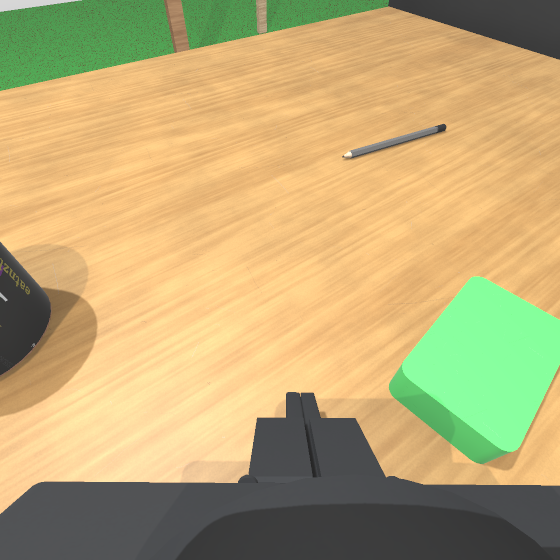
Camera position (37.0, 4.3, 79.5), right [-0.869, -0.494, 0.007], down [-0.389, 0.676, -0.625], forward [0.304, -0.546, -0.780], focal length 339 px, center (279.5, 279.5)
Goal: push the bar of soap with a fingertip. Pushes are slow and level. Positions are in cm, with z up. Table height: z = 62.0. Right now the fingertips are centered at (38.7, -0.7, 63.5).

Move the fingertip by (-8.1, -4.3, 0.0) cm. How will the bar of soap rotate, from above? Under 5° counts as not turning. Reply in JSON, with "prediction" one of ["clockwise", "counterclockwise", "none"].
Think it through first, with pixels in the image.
The push goes from (299, 408) to (500, 414).
In the image, it goes mostly right.
The center of mass is at (478, 359).
The push's line passes below the center of mass.
Pushing right, below the center of mass, turns it counterclockwise.
Answer: {"prediction": "counterclockwise"}

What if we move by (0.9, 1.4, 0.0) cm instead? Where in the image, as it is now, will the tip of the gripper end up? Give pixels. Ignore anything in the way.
(268, 425)

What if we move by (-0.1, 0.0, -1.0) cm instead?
(301, 416)
